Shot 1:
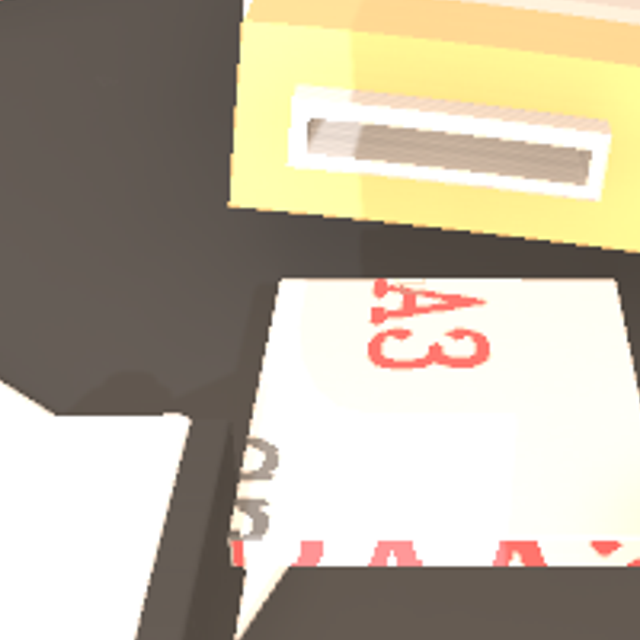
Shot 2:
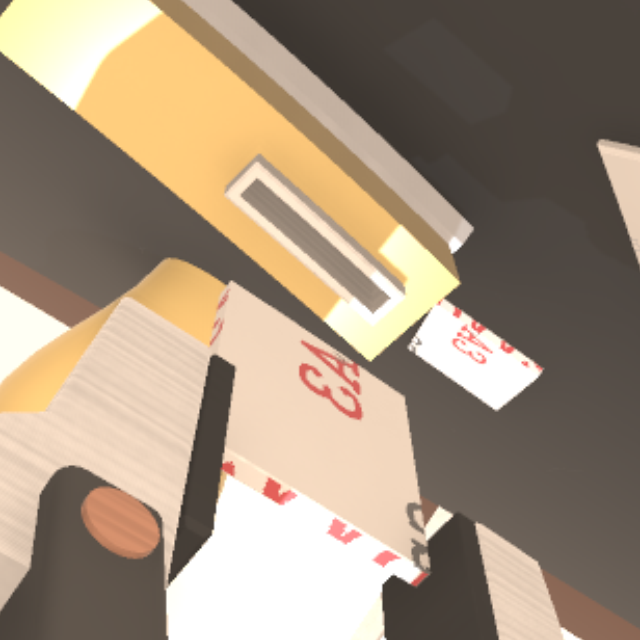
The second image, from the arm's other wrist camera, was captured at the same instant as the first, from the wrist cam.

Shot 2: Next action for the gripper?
Roll the held card 7 degrees clockwise, as seen from its rear end. Then push it straight in.
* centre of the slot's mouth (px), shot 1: [448, 150]
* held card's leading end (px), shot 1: [447, 290]
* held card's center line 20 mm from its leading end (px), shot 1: [447, 437]
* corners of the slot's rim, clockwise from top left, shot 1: [308, 117], [592, 150], [586, 186], [304, 154]
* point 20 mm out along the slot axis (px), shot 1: [449, 239]
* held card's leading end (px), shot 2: [314, 345]
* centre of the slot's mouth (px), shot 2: [317, 247]
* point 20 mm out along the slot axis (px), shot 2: [315, 308]
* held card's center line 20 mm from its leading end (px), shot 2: [315, 440]
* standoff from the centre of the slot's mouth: 29 mm
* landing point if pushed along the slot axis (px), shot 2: [317, 248]
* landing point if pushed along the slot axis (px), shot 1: [447, 149]

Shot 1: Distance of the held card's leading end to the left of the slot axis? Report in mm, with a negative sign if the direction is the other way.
0
